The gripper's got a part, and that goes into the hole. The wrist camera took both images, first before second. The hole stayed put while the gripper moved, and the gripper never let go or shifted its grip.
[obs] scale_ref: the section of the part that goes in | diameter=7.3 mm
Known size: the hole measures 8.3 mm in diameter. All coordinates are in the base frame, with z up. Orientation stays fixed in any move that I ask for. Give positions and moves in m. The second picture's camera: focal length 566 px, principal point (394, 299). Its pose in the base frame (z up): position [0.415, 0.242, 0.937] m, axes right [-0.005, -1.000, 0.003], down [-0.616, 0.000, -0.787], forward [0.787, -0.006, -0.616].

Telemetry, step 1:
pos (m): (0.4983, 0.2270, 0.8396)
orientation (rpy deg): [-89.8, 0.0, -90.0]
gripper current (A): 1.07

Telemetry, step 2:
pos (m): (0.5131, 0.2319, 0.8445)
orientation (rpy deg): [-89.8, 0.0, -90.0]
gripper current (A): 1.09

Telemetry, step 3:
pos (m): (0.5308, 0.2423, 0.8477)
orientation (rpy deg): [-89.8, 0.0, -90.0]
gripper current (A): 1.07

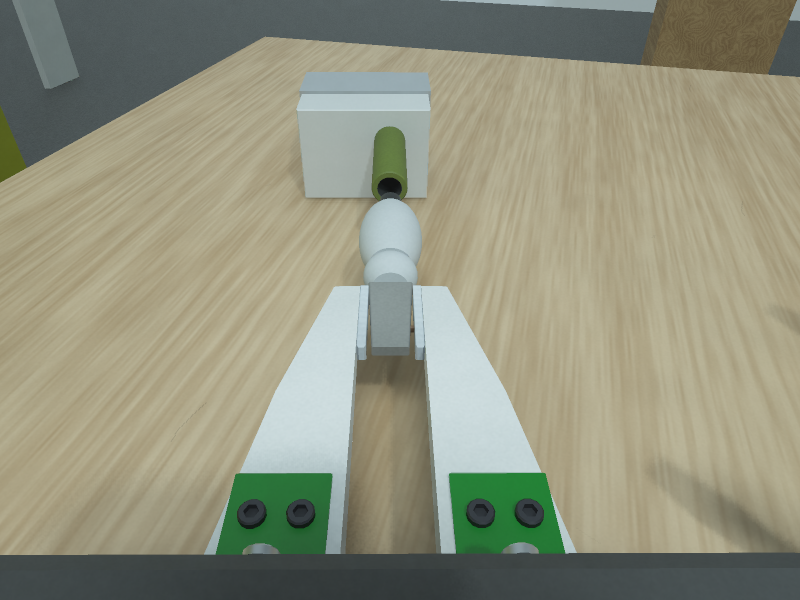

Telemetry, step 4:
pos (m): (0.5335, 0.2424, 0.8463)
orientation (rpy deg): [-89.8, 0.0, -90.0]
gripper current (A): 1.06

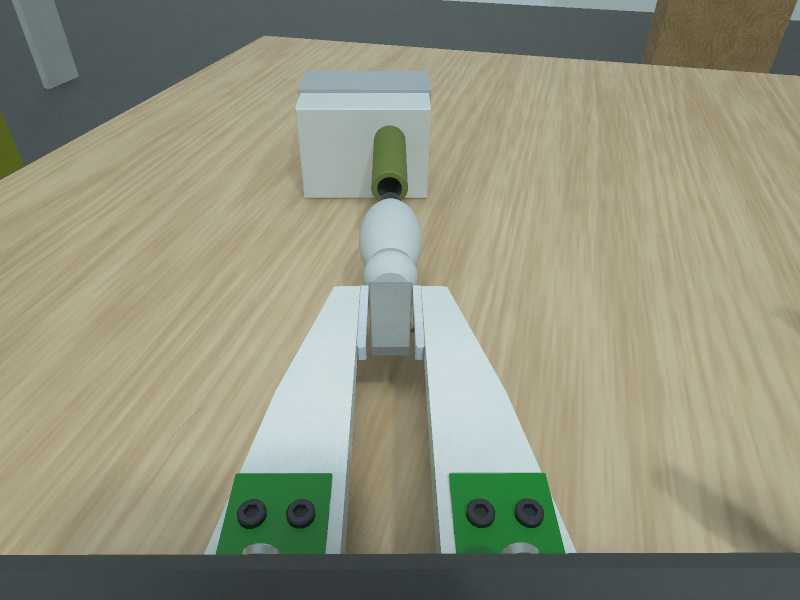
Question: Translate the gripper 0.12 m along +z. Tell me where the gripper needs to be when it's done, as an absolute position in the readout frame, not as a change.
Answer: (0.5335, 0.2424, 0.9663)
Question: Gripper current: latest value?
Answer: 1.06 A
